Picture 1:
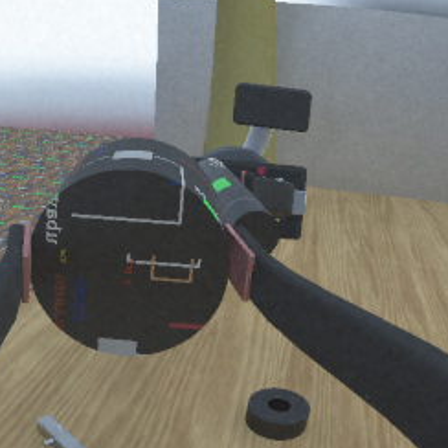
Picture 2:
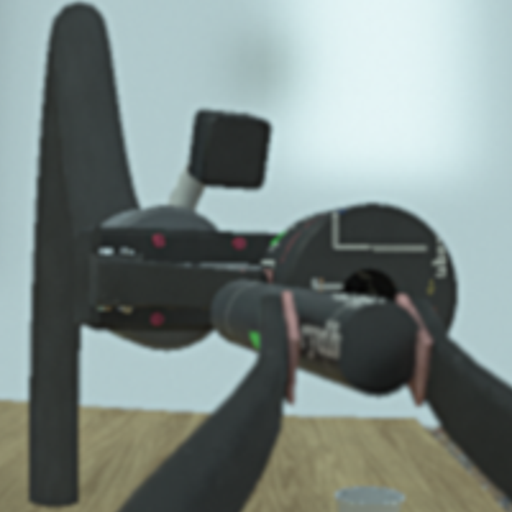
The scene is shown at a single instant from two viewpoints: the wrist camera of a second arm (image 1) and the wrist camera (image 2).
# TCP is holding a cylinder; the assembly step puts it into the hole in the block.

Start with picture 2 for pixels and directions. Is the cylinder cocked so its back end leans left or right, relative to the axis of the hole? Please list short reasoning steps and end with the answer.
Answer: Leading end at (242, 313)
50 mm back along its center line: (329, 336)
If it were straight, that would be at (292, 330)
The difference has a component of 37.8 px right
At about 5.69 px/mm, that's 37.8 / 5.69 = 6.6 mm
Its back end leans asin(6.6 / 50) = 8° that way, so its leading end points left
Answer: Right

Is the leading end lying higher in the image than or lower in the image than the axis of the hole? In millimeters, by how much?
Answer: 2.3 mm lower

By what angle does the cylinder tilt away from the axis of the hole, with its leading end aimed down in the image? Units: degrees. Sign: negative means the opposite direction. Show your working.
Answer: Leading end at (242, 313)
50 mm back along its center line: (329, 336)
If it were straight, that would be at (292, 330)
The difference has a component of 6.7 px down in the image
At about 5.84 px/mm, that's 6.7 / 5.84 = 1.1 mm
Its back end leans asin(1.1 / 50) = 1° that way, so its leading end points up in the image
Answer: -1
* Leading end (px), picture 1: (255, 236)
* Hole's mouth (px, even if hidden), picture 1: (143, 222)
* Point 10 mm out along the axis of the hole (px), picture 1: (145, 211)
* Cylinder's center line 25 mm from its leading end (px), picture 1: (235, 210)
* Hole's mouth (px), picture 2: (369, 300)
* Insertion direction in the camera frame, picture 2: [-0.16, 0.07, 0.99]
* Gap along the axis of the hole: 4.1 mm
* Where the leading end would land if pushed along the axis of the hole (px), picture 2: (239, 312)
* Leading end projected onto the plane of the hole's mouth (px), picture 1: (256, 241)
